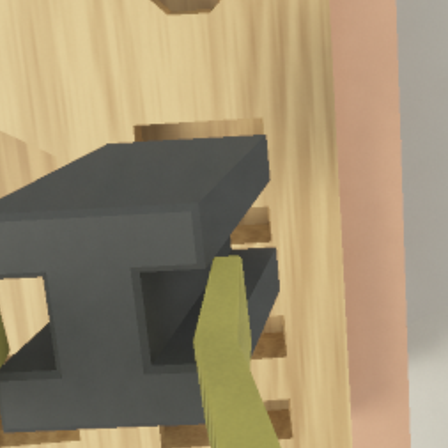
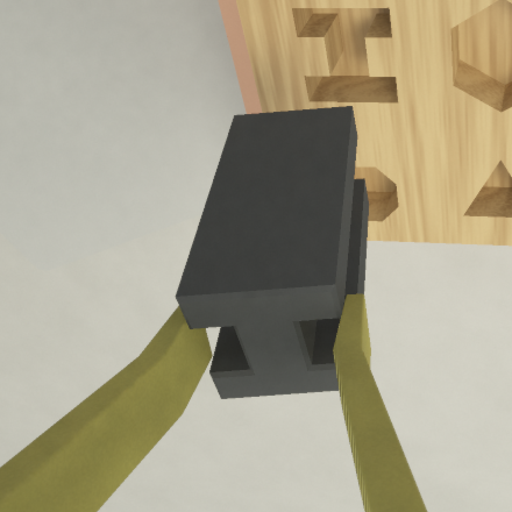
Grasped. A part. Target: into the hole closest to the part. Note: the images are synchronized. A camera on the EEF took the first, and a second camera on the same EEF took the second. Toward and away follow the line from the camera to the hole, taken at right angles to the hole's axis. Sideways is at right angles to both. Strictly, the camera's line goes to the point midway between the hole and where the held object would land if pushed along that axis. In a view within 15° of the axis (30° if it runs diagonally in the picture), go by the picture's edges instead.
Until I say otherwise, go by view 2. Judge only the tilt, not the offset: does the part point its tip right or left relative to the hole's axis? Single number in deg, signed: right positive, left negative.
-9
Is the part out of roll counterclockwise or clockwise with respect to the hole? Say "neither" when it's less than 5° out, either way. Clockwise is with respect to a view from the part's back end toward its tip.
neither
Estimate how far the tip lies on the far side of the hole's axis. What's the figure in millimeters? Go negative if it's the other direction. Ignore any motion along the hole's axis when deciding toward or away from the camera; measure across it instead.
5
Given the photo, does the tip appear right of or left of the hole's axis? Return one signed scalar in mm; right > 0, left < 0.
3
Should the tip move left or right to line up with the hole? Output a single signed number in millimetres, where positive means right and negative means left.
-3
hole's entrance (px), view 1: (204, 185)
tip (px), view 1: (195, 217)
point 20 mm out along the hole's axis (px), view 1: (202, 197)
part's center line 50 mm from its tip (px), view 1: (151, 264)
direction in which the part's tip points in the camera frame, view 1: [0.04, -0.29, 0.96]
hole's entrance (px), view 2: (347, 57)
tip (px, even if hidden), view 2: (305, 160)
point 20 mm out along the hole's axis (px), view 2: (336, 78)
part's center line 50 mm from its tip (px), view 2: (290, 249)
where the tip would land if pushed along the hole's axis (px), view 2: (349, 71)
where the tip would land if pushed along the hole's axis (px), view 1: (201, 166)
